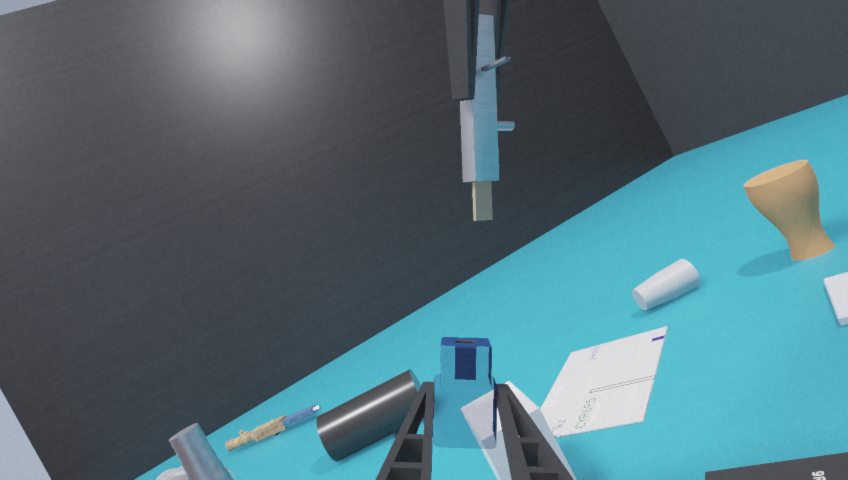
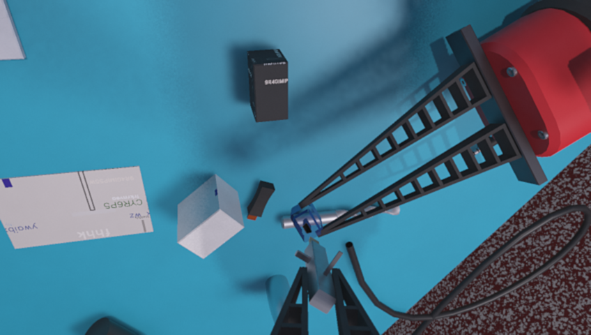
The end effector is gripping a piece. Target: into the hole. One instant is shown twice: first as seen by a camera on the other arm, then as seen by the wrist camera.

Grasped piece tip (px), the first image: (482, 220)
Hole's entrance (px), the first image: (465, 341)
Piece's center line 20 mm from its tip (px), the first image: (479, 133)
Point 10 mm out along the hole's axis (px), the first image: (466, 301)
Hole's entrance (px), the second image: (306, 228)
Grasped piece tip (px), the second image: (313, 240)
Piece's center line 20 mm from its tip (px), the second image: (316, 262)
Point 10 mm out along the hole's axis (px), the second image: (307, 235)
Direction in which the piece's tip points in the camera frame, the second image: [0.00, -0.22, 0.98]
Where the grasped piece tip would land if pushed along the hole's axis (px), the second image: (311, 219)
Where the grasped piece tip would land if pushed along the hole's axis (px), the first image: (479, 346)
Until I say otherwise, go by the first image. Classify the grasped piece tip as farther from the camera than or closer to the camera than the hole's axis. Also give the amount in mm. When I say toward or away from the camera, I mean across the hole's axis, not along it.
4 mm closer
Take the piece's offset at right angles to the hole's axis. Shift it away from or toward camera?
Away
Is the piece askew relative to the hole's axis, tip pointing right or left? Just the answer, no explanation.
Right
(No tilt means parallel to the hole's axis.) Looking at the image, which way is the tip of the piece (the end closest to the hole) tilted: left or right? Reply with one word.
right
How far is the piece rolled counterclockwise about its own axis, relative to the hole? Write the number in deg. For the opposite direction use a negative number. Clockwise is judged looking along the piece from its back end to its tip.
27
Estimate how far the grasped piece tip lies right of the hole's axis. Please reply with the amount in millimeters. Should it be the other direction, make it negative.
3
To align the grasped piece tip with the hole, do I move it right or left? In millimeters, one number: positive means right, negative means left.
-3
